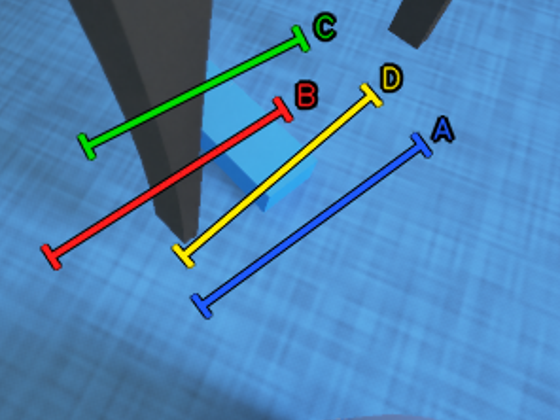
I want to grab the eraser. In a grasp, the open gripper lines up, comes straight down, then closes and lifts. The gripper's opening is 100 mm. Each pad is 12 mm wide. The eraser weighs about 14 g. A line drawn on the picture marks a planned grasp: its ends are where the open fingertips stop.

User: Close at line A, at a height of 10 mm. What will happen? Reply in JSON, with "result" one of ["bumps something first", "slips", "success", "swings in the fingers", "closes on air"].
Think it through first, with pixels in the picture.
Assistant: Open fingertips: (201, 306) and (421, 145)
Way in: clear.
Between the pads: nothing. They close 9 mm to the side of it.
Answer: {"result": "closes on air"}
